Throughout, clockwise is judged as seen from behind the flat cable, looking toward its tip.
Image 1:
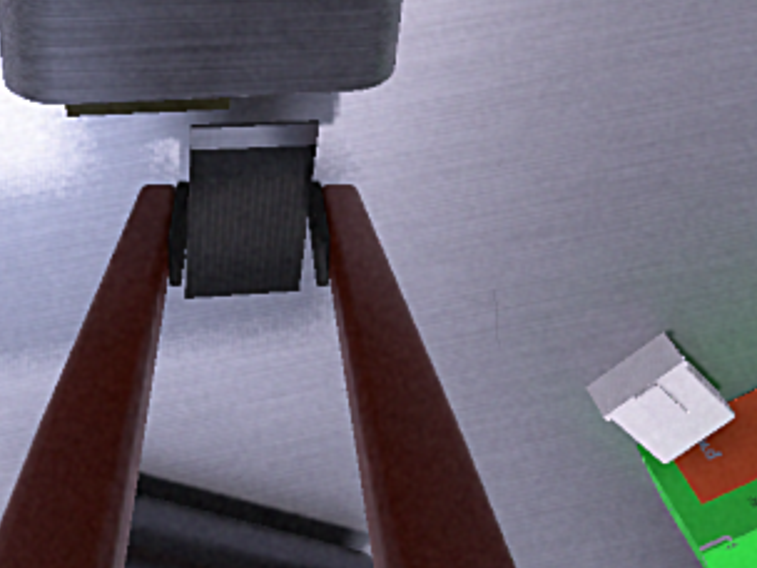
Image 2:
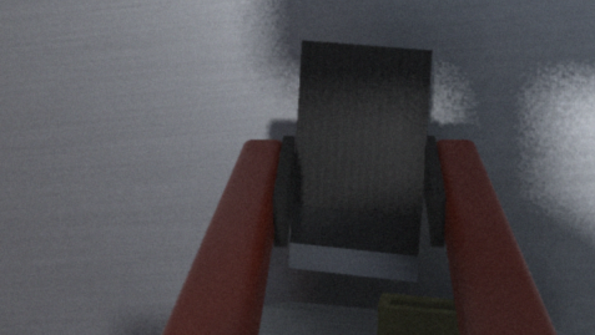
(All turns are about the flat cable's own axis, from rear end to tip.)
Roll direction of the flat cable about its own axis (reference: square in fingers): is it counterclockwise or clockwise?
Clockwise
